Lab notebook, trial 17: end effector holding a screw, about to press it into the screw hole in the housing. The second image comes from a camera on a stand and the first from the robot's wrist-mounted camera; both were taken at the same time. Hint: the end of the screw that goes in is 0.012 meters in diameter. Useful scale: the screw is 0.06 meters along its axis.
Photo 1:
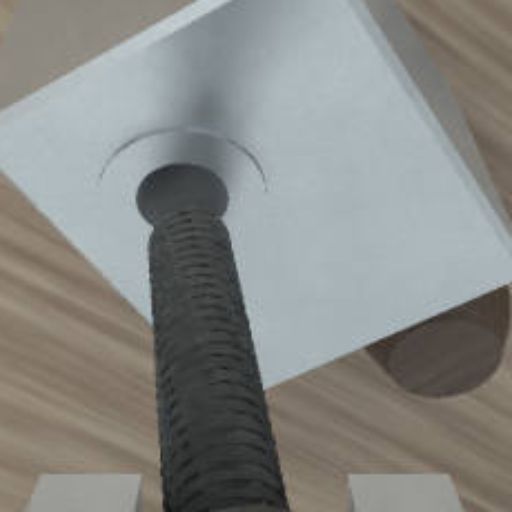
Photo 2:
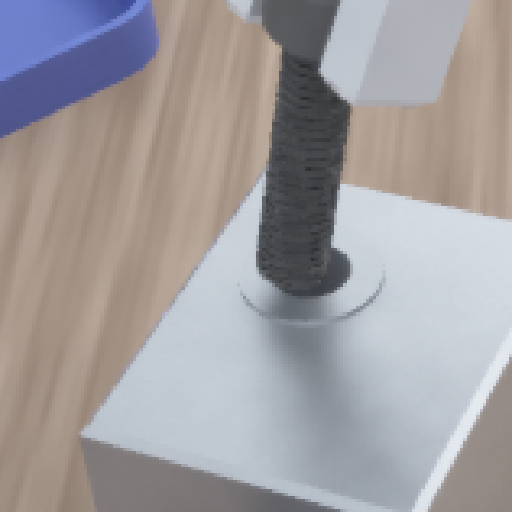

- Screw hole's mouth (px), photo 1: (182, 199)
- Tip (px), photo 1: (188, 242)
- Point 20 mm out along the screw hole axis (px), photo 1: (177, 312)
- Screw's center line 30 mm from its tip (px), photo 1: (212, 412)
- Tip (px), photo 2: (291, 266)
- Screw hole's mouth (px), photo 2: (311, 270)
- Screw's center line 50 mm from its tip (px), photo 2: (325, 16)
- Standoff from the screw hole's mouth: 4.0 mm
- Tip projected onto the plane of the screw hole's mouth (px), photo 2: (293, 284)
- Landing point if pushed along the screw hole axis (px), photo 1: (189, 222)

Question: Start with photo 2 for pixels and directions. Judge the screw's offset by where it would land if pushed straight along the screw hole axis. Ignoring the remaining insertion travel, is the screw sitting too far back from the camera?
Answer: No.

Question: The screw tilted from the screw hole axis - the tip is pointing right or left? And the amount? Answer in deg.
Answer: Left, 11°

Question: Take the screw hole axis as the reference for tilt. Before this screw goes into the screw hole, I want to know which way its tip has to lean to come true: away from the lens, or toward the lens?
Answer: Toward the lens

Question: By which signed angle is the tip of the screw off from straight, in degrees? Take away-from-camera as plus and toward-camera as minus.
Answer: +2°
